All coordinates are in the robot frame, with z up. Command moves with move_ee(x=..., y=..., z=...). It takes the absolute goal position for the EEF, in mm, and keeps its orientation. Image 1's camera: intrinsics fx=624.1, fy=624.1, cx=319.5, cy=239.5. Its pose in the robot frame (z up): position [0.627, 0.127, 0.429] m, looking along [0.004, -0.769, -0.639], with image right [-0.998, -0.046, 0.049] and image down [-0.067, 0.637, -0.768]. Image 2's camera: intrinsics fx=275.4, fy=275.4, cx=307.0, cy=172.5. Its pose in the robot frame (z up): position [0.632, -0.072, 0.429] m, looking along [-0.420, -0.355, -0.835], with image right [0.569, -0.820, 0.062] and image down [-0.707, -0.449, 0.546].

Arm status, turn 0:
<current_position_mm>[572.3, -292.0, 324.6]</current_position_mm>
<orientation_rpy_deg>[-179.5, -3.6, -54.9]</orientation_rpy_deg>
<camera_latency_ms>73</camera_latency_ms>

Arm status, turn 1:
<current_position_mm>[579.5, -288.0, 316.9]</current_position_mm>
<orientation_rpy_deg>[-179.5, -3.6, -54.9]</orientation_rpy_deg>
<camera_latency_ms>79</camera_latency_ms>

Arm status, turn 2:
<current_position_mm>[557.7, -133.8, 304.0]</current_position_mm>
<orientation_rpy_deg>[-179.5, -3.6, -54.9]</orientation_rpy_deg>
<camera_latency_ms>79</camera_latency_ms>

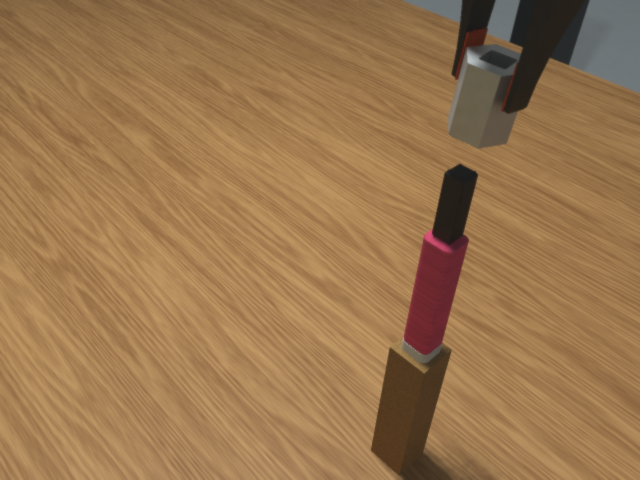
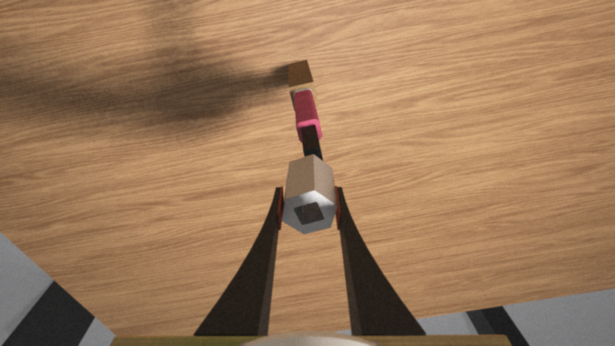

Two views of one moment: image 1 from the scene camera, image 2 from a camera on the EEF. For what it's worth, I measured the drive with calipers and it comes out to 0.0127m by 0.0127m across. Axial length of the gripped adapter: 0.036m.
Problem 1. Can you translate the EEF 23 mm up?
move_ee(x=557.7, y=-133.8, z=327.0)
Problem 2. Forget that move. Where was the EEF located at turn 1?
[579.5, -288.0, 316.9]
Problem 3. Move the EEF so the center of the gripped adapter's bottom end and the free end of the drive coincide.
move_ee(x=558.7, y=-139.3, z=278.2)
